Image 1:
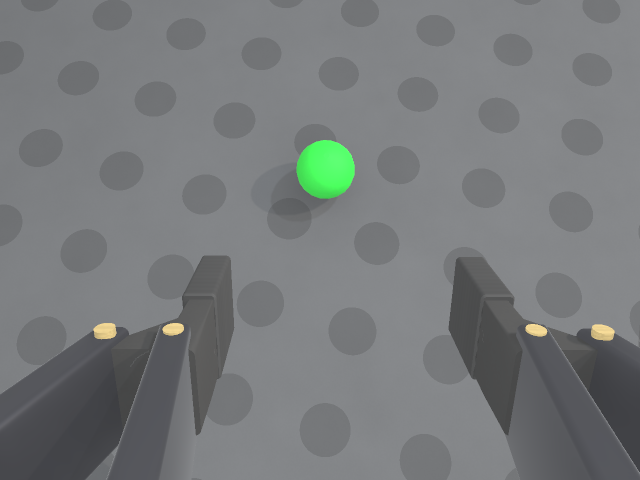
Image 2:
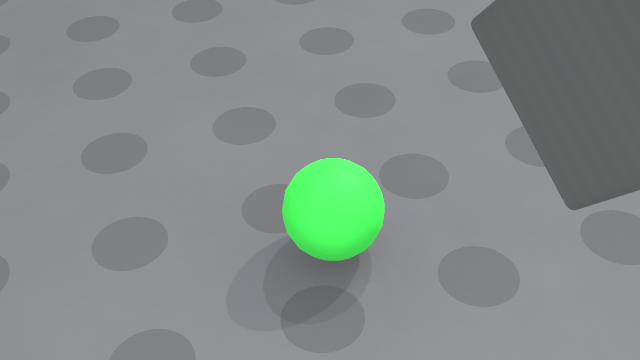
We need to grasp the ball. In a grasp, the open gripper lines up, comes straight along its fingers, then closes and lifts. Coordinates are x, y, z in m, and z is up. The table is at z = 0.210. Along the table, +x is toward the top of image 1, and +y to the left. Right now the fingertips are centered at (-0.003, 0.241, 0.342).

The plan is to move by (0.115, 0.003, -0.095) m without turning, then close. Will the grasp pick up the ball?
No
